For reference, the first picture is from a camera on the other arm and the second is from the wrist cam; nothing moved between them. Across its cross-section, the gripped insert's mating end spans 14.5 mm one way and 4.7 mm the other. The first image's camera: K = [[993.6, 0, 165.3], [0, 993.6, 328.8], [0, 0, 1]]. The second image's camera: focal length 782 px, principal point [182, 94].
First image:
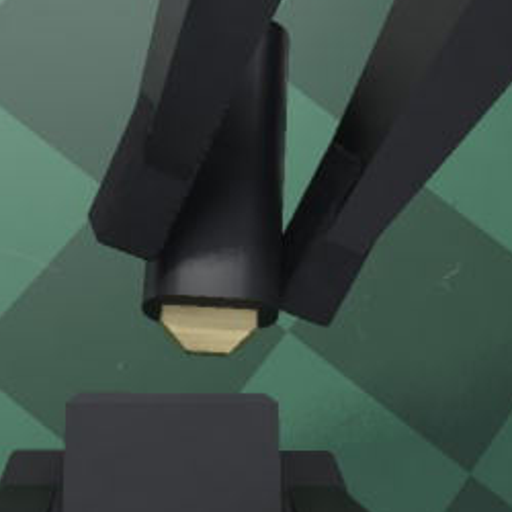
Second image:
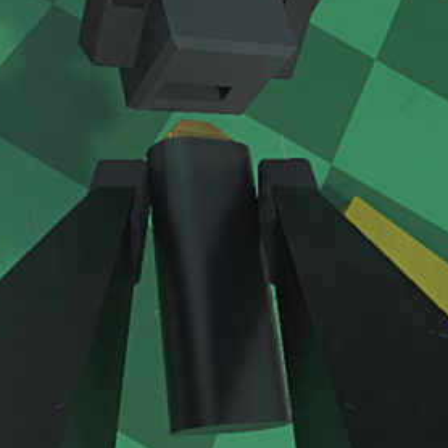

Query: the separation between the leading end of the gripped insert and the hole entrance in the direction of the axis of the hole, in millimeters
8.5
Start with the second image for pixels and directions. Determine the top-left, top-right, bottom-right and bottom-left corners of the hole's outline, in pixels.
[164, 82], [233, 86], [221, 102], [154, 98]
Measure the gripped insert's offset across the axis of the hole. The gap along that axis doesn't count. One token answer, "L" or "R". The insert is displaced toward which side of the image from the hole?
L
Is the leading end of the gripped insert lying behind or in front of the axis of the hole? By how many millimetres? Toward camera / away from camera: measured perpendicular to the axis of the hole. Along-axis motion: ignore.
2.6 mm in front
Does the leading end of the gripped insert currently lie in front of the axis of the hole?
yes
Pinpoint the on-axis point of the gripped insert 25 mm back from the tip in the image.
[209, 245]
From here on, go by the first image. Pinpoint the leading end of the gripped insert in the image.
[207, 353]
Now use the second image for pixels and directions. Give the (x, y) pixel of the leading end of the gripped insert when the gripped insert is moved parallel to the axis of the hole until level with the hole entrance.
[185, 87]
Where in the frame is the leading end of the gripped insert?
[194, 123]
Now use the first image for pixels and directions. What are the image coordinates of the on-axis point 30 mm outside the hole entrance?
[190, 222]
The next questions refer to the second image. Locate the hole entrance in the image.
[194, 92]
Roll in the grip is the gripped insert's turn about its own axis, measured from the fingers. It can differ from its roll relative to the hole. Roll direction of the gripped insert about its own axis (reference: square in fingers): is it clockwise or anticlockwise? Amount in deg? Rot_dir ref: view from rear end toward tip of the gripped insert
27.0° clockwise
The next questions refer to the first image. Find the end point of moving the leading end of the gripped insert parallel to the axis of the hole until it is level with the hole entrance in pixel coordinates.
[207, 410]
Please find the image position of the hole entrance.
[190, 411]
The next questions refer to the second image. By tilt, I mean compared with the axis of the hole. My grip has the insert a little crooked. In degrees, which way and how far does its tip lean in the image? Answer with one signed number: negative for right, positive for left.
-6.2°
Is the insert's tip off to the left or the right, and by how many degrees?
The right, 6.2°
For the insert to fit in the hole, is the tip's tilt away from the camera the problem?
No
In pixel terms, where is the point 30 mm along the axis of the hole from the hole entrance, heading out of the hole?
[227, 225]
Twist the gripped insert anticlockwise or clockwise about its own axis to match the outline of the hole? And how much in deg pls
1.7° anticlockwise
